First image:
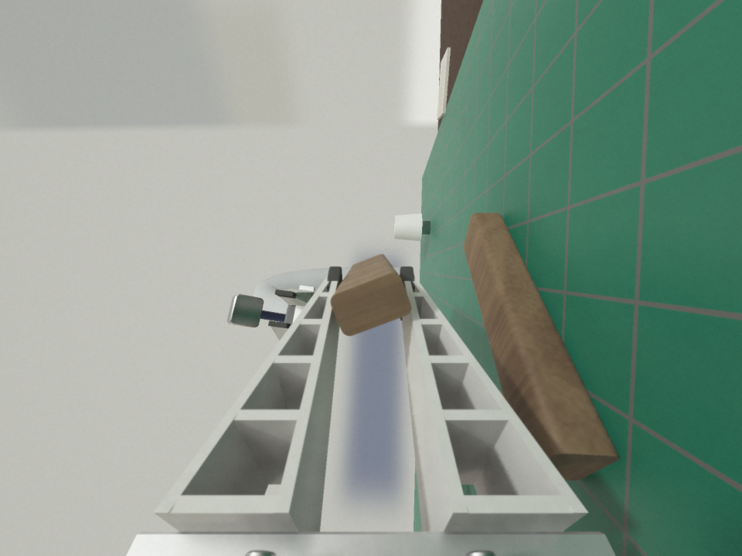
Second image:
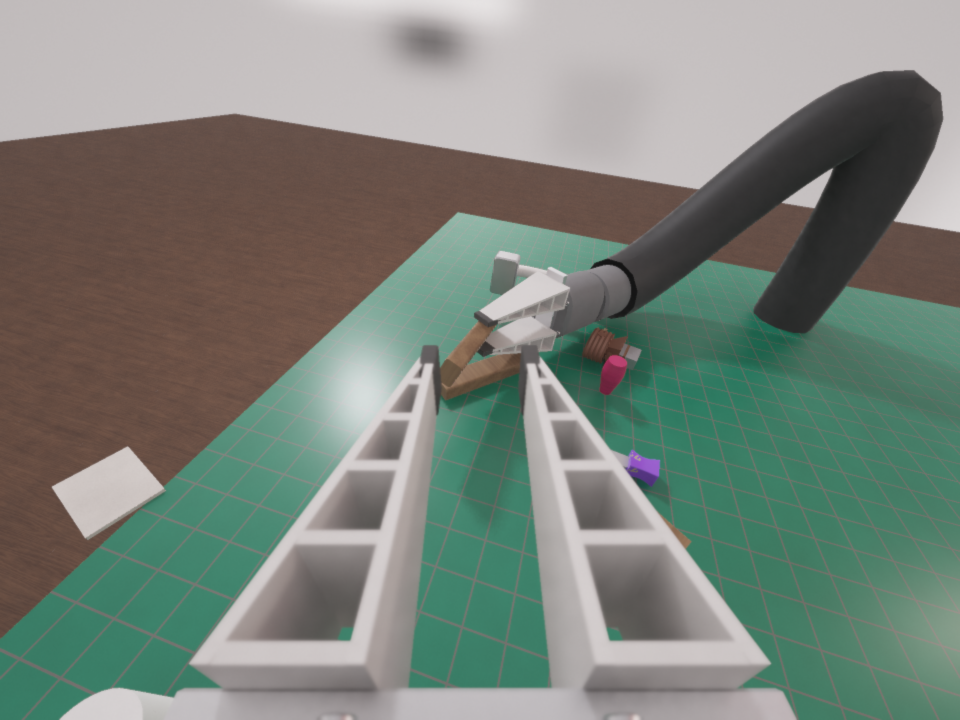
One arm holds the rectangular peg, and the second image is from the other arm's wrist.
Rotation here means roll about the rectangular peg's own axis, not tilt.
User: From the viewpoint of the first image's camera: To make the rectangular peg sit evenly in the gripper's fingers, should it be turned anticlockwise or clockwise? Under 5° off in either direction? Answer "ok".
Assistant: clockwise
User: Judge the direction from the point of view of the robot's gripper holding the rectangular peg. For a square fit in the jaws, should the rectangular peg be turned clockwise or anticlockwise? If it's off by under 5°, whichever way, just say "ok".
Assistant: clockwise
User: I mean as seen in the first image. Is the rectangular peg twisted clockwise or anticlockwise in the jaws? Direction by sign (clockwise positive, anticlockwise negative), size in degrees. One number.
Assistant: -21
